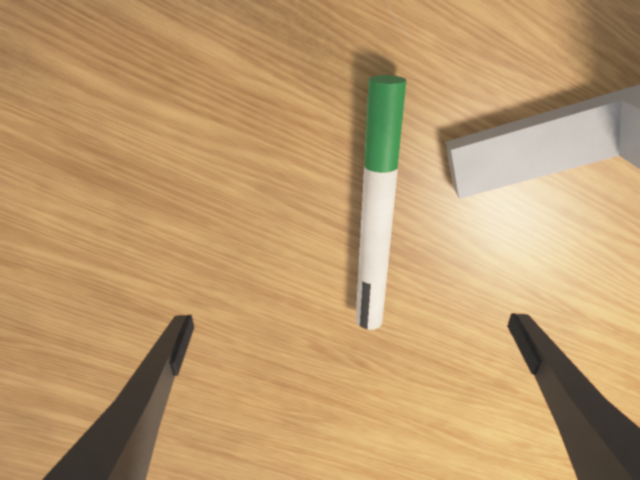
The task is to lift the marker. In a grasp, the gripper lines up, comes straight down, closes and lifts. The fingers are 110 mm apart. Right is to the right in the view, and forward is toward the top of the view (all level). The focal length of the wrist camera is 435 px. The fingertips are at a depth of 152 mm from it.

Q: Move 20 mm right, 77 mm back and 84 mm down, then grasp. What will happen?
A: It's held firmly, and lifts cleanly.

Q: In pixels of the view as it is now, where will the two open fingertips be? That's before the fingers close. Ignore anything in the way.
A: (279, 317) and (460, 317)

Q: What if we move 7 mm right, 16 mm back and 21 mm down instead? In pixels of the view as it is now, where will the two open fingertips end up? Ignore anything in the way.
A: (229, 315) and (498, 314)

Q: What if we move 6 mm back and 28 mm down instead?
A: (212, 282) and (479, 281)
